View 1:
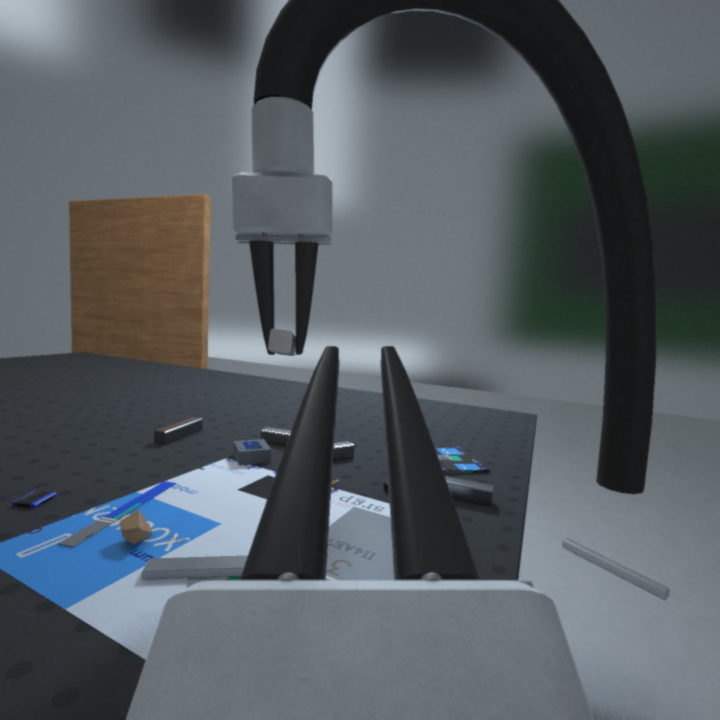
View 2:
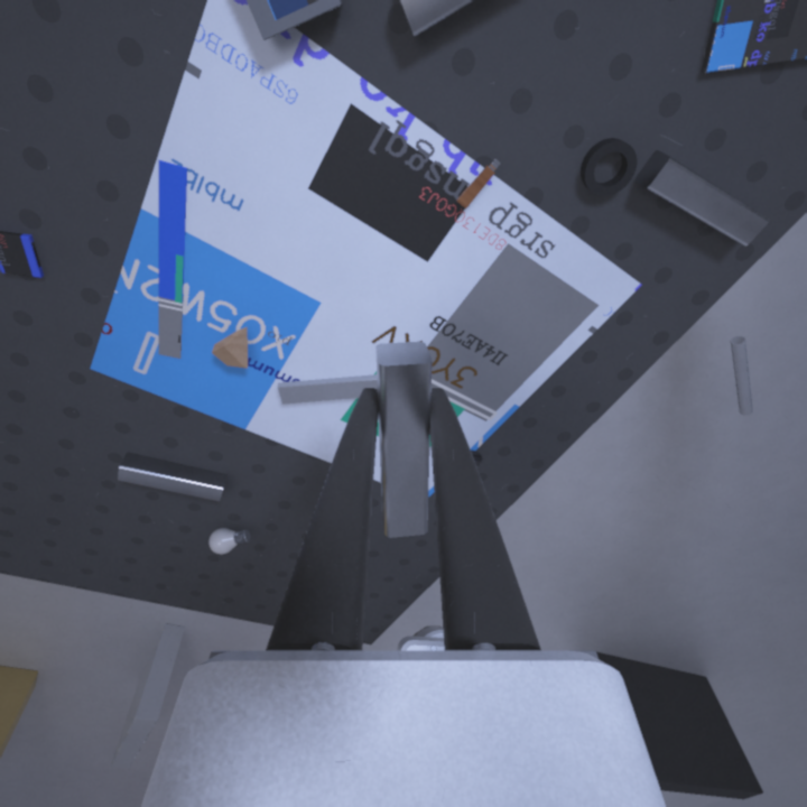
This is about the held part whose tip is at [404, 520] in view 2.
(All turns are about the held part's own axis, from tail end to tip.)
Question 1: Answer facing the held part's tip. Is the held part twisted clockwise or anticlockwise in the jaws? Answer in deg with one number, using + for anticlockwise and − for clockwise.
-7
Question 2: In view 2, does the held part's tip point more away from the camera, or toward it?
Away
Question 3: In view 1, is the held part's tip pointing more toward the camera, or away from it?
Toward
